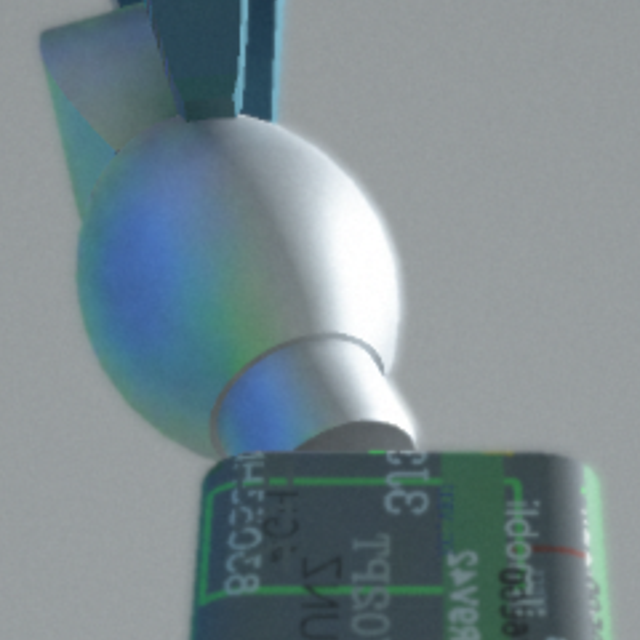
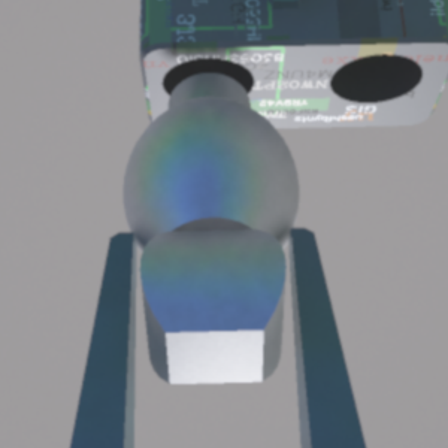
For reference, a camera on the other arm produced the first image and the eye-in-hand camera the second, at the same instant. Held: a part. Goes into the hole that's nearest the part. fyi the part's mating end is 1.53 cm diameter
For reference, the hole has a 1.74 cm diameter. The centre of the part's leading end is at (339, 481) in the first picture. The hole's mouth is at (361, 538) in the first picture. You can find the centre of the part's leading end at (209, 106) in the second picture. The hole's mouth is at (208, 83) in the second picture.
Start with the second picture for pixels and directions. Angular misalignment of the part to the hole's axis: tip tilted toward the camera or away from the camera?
away
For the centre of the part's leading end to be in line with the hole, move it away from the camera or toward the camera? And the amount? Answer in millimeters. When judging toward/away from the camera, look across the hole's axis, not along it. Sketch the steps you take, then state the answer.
The second picture: tip at (209, 106), hole at (208, 83)
The first picture: tip at (339, 481), hole at (361, 538)
Let g be the gap along the axis, d the offset away from the second picture's camera, and s the offset to the right in the second picture
s ≈ 0.1 mm
In the second picture it looks 4.1 mm out along the axis: 0.85 g + 0.52 d = 4.1
In the first picture it looks -2.0 mm across the axis (right is positive): 1.0 d + 0.03 s = -2.0
Solving: g = 6.0 mm, d = -2.0 mm
=> away, 2.0 mm
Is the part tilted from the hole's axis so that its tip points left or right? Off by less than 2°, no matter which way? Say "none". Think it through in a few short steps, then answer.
Tip at (209, 106)
50 mm back along its center line: (214, 312)
If it were straight, that would be at (215, 374)
The difference has a component of 0.1 px right
At about 6.55 px/mm, that's 0.1 / 6.55 = 0.0 mm
Its rear end leans asin(0.0 / 50) = 0° that way
=> none
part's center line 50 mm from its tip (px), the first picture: (143, 116)
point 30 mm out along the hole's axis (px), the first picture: (365, 275)
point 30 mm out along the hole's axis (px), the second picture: (211, 230)
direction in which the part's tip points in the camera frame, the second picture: [-0.03, -0.69, 0.73]
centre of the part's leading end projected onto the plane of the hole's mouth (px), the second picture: (208, 77)
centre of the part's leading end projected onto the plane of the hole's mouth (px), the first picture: (337, 538)
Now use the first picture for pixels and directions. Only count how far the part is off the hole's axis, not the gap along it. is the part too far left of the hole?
yes
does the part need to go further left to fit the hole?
no
